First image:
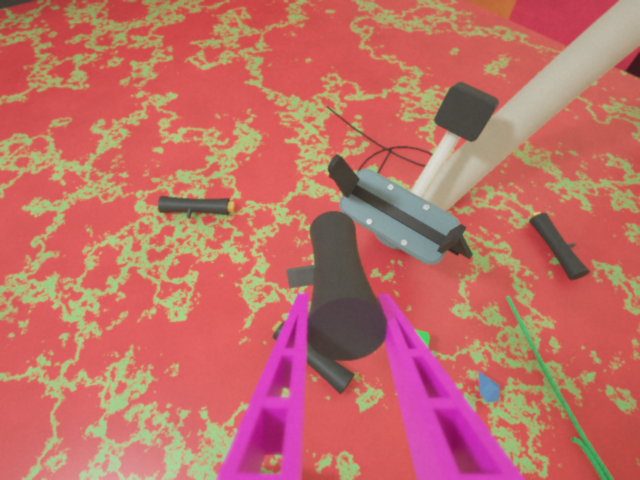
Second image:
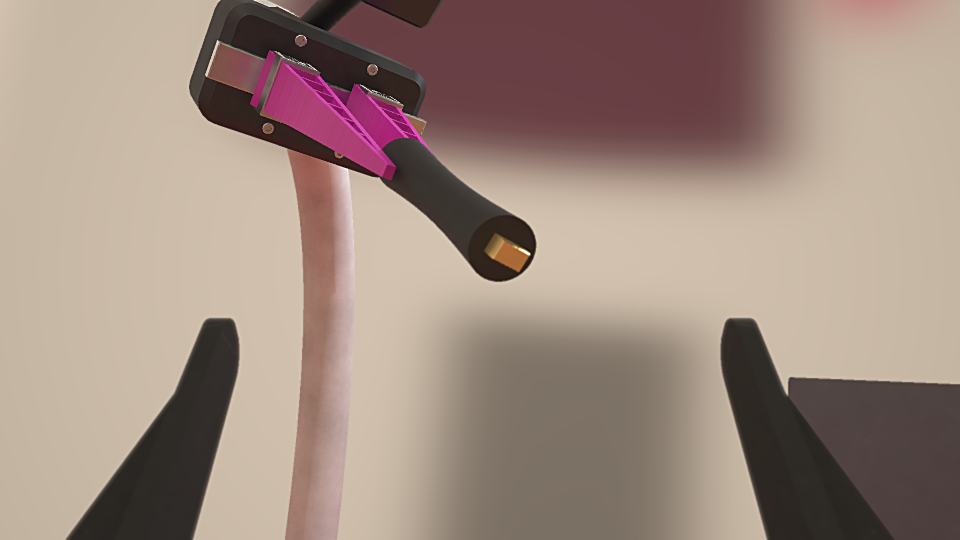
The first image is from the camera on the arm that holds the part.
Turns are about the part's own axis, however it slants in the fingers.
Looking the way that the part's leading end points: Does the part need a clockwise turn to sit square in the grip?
yes

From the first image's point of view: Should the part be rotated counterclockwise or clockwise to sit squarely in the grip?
clockwise
